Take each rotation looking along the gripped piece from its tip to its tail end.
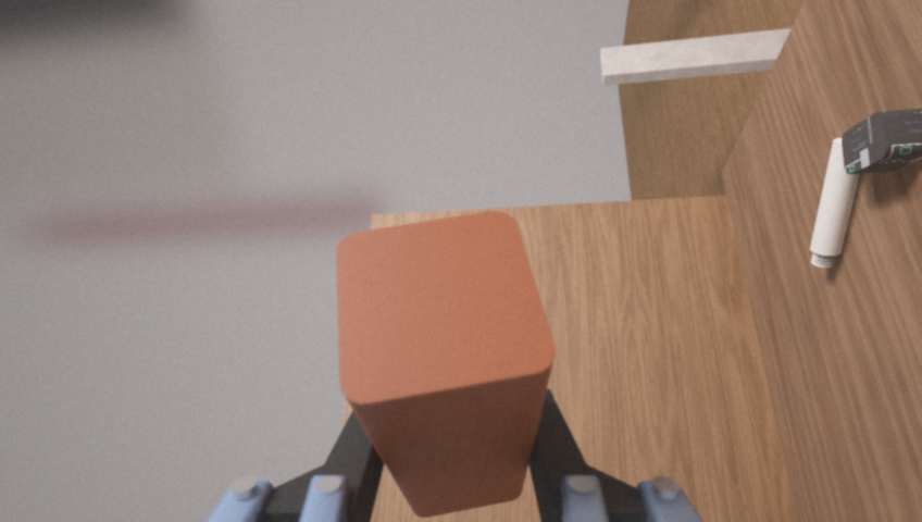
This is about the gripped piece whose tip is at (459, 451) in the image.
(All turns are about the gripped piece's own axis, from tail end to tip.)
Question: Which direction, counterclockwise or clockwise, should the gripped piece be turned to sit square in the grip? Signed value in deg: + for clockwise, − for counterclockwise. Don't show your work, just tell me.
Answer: -10
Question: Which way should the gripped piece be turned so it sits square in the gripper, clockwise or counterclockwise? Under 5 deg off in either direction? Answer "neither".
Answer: Counterclockwise
